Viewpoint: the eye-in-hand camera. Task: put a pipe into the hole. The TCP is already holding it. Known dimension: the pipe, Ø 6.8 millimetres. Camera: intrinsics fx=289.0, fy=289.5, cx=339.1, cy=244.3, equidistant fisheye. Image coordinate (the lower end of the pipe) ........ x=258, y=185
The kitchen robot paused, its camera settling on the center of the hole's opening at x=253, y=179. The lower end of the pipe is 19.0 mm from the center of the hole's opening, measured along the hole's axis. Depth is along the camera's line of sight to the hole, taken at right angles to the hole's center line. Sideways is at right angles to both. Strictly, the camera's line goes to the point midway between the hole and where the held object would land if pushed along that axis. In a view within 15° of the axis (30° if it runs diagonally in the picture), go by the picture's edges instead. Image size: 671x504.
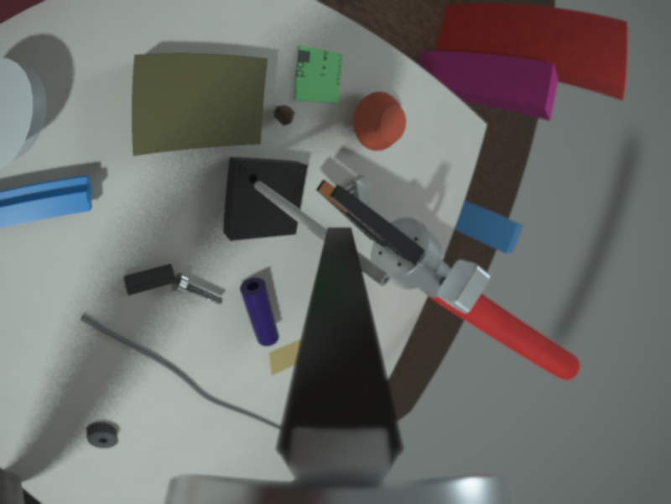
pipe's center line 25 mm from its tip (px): x=272, y=196
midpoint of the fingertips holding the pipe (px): x=339, y=243
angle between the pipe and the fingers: 39°
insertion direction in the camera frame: [-0.63, -0.41, 0.66]
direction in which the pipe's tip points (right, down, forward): [-0.62, -0.46, 0.64]
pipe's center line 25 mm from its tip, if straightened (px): x=272, y=194
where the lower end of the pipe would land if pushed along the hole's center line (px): x=249, y=179
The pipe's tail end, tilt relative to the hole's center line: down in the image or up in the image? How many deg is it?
3° down
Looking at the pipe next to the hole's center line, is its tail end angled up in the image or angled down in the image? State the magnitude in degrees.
3° down
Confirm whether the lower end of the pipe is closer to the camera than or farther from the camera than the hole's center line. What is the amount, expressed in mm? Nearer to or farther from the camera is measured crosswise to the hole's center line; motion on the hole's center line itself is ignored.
2.7 mm closer
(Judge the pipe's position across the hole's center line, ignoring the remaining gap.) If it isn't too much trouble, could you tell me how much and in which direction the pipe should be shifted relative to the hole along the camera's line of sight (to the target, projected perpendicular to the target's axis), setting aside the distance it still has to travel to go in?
2.7 mm away from the camera
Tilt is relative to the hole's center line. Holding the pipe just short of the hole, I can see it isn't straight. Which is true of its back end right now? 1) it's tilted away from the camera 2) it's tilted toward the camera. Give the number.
1
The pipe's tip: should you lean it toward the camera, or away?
away
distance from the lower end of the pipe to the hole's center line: 3.6 mm
